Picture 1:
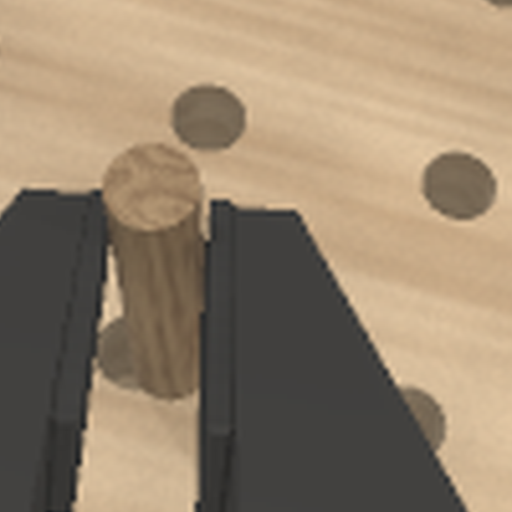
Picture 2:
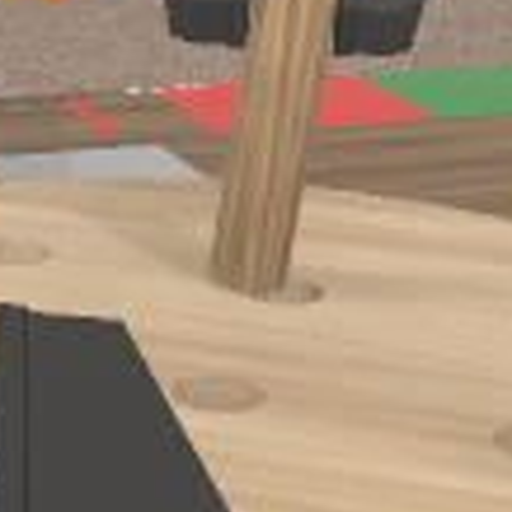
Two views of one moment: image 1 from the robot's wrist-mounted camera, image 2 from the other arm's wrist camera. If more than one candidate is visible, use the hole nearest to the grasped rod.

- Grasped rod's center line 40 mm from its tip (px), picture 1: [152, 197]
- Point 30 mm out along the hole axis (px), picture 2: [305, 27]
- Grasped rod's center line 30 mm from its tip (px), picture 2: [291, 21]
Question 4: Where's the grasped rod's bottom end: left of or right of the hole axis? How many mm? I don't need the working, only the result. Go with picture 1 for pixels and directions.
Right, 4.1 mm
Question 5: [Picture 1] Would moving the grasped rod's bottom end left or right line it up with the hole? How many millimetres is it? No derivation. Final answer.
Left, 4.1 mm
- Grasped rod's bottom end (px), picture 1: [171, 364]
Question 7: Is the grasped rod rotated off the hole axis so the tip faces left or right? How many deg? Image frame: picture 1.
Right, 5°
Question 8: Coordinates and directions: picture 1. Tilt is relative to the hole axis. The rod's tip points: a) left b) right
b
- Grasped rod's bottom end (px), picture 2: [246, 279]
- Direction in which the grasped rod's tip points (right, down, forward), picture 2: [-0.13, 0.90, 0.41]
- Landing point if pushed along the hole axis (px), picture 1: [171, 366]
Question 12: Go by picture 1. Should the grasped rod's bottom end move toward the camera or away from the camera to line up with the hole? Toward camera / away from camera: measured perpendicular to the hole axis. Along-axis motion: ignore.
Away
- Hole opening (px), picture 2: [282, 290]
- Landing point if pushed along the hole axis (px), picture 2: [246, 283]
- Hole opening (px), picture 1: [136, 351]
